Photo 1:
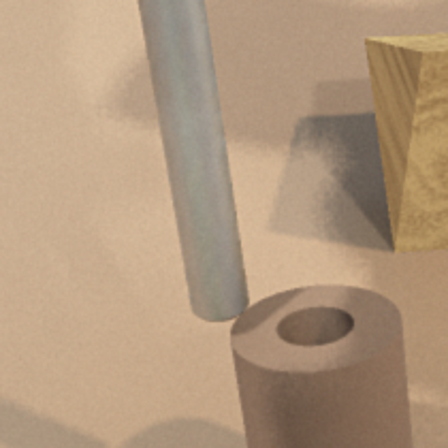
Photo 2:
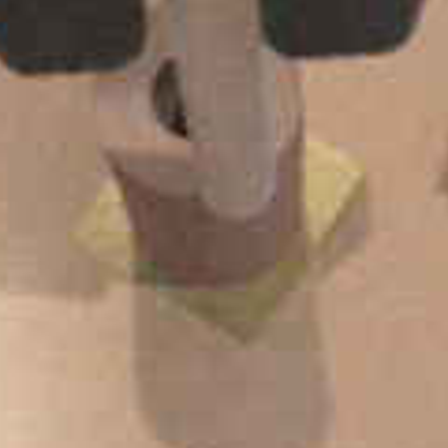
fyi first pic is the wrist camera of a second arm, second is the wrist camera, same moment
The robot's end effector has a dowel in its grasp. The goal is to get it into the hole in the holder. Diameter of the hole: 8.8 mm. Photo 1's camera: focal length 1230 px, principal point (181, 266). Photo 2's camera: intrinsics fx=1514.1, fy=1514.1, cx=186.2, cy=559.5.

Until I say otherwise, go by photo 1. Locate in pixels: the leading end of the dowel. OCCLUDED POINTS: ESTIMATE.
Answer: (221, 311)
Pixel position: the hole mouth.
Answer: (315, 325)
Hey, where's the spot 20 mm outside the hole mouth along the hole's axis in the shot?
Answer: (294, 162)
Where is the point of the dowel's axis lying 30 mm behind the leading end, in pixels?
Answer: (180, 58)
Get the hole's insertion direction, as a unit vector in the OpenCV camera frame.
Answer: [0.15, 0.88, 0.44]
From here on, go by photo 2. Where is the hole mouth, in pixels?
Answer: (197, 94)
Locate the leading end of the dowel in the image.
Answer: (237, 185)
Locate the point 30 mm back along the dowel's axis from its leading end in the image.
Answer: (216, 24)
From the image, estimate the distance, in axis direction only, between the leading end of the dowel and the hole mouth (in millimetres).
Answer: 2.3 mm
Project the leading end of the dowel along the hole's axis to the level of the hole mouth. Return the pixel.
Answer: (239, 195)
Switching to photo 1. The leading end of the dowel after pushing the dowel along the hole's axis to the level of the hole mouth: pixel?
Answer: (224, 328)
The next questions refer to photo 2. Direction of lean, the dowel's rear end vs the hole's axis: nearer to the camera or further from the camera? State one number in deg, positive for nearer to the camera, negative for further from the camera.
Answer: 0
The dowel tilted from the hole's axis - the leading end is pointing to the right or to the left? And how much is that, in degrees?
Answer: 0°
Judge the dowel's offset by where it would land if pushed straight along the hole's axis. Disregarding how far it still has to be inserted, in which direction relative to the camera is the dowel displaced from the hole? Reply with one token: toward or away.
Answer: toward
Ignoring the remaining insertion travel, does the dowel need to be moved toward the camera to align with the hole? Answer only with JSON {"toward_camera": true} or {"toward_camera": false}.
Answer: {"toward_camera": false}
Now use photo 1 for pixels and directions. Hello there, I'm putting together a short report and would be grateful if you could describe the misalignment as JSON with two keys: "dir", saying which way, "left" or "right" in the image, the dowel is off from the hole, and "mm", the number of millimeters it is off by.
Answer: {"dir": "left", "mm": 10.2}
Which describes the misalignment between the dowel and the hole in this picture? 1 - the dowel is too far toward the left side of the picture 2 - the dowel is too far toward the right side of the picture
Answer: 1
